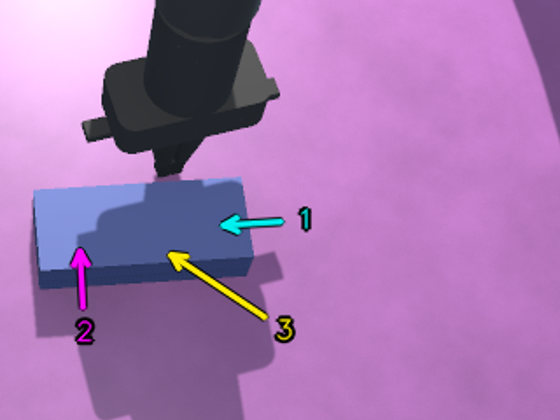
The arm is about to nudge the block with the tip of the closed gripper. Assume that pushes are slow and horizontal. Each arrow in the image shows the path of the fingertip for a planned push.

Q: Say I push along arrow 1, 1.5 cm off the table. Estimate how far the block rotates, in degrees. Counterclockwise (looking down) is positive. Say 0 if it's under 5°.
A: 0
